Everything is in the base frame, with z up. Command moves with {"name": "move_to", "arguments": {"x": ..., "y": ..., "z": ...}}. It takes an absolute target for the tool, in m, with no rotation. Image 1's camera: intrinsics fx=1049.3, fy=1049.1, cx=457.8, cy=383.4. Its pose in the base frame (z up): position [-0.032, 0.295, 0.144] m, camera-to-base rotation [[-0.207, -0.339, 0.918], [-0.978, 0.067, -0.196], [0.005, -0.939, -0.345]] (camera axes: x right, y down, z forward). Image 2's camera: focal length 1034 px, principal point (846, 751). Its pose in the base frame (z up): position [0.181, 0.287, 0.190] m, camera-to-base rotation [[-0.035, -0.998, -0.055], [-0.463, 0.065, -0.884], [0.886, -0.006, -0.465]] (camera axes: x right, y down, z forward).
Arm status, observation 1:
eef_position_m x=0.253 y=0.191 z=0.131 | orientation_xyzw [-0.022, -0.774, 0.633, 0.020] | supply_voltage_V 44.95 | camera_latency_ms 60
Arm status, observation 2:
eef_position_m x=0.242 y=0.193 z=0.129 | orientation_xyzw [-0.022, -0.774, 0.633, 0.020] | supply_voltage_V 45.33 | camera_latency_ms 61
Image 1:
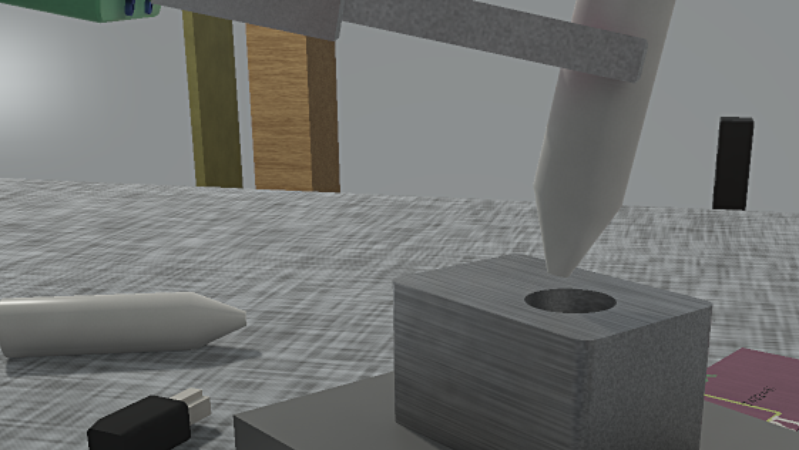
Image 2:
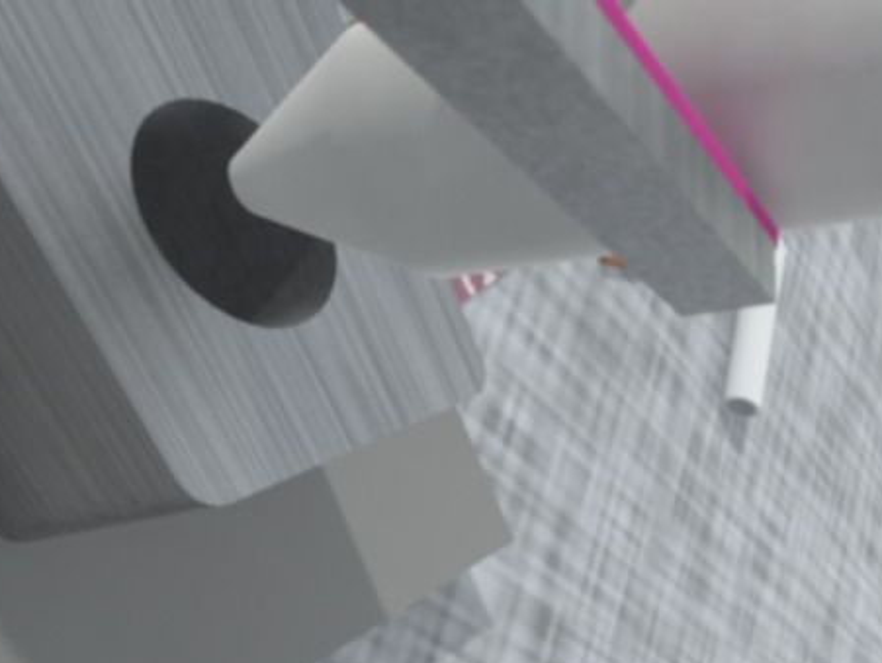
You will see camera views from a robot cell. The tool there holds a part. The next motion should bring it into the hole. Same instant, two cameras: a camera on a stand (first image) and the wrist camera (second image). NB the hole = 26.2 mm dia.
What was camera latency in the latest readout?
61 ms
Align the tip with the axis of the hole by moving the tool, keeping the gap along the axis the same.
{"name": "move_to", "arguments": {"x": 0.242, "y": 0.189, "z": 0.129}}
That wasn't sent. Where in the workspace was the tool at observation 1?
x=0.253 y=0.191 z=0.131
